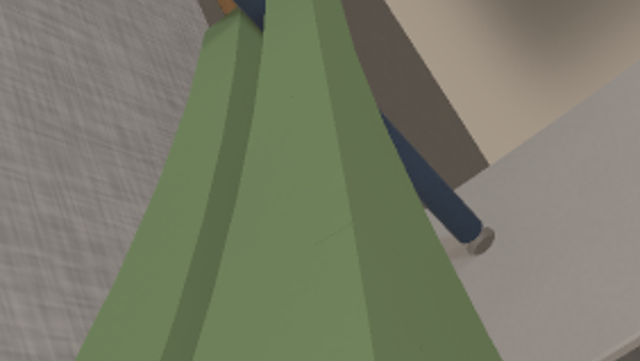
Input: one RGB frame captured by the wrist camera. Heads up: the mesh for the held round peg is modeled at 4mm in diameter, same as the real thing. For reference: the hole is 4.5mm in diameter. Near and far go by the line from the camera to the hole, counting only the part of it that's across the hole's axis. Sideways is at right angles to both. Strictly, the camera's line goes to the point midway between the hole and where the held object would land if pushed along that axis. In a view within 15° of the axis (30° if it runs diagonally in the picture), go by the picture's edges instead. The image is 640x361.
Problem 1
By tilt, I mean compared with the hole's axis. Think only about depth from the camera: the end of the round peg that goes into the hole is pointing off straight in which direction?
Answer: Toward the camera

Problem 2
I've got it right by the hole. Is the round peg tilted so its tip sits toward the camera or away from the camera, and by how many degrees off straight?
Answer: Tip toward the camera, 2°

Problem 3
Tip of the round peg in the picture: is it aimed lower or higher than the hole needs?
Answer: lower

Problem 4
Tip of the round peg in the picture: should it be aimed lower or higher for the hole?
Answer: higher

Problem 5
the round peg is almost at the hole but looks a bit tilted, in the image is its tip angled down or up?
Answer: its tip is angled down.
